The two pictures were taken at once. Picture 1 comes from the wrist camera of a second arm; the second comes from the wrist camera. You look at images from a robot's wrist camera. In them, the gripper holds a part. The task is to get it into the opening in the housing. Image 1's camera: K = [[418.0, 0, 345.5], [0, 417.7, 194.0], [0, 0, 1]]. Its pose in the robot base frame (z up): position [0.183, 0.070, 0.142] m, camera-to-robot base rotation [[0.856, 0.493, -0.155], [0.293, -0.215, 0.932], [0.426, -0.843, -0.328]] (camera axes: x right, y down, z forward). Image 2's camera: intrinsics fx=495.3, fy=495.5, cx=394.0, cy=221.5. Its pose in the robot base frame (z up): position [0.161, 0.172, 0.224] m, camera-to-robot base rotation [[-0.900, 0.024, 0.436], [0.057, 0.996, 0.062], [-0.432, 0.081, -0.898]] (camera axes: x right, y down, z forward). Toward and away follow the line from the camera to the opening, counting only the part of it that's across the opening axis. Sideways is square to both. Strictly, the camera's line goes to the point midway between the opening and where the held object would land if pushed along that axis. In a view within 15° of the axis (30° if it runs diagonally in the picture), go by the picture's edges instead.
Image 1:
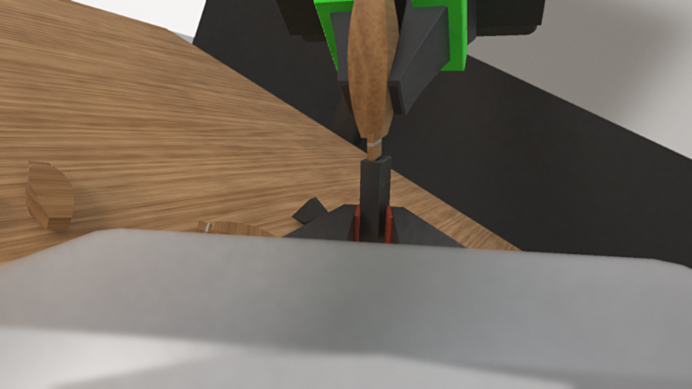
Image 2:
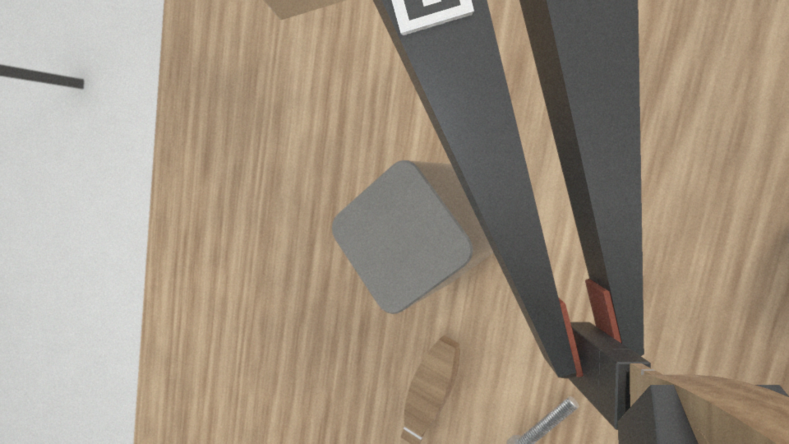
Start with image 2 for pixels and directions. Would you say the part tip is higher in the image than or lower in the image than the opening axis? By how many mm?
2.1 mm higher
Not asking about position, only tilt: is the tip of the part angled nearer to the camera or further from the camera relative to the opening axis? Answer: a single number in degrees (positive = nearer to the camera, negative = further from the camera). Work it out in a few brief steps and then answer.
If it were straight, the part would be seen about 33° from end-on
It's seen about 30° from end-on
Its rear end leans 33 - 30 = 3° nearer to the camera, so its tip points further from the camera
Answer: -3
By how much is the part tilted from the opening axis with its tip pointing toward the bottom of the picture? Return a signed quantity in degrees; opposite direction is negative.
4
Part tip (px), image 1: [374, 157]
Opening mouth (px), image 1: [376, 158]
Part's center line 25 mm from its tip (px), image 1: [374, 86]
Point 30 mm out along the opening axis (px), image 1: [379, 73]
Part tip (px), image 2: [635, 385]
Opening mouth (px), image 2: [633, 396]
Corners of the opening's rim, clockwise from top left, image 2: [627, 373], [640, 373], [639, 420], [626, 420]
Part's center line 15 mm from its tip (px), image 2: [673, 410]
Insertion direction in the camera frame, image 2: [0.00, -0.06, 1.00]
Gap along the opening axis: 0.6 mm
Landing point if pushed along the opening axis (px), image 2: [633, 384]
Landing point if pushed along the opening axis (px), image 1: [374, 159]
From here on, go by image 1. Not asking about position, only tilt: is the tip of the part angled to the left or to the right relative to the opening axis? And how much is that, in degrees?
1° right
